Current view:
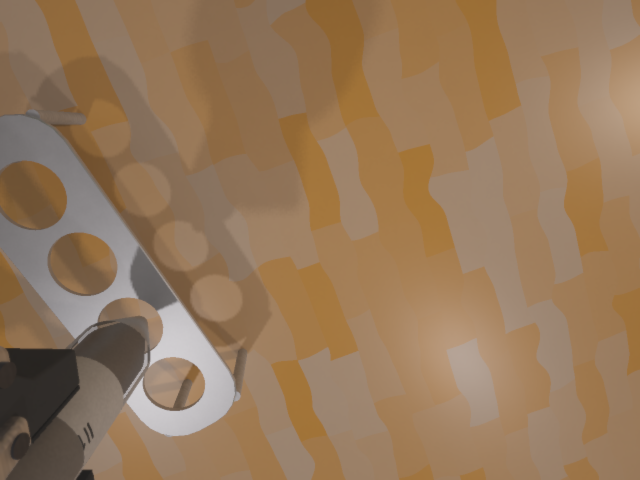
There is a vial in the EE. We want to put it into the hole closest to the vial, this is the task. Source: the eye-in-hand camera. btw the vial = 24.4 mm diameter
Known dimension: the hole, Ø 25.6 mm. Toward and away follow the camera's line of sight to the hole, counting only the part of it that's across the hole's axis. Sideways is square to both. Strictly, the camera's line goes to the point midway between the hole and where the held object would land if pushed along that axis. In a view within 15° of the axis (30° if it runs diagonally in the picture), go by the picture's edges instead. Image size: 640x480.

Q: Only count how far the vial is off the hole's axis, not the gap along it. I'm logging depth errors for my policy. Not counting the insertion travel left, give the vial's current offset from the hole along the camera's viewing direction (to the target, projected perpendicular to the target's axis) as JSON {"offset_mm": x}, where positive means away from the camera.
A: {"offset_mm": -8}
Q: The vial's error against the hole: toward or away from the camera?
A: Toward
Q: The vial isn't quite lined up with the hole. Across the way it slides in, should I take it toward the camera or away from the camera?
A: away
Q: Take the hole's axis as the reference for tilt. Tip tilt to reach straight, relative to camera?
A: 4° away from the camera.
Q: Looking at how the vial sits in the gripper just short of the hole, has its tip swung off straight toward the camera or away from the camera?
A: Its tip has swung 4° toward the camera.
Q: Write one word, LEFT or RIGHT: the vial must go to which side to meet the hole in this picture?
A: LEFT
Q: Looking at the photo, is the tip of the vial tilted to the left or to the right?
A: To the right.
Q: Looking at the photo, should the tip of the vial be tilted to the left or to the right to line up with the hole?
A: To the left.
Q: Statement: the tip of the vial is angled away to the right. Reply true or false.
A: true
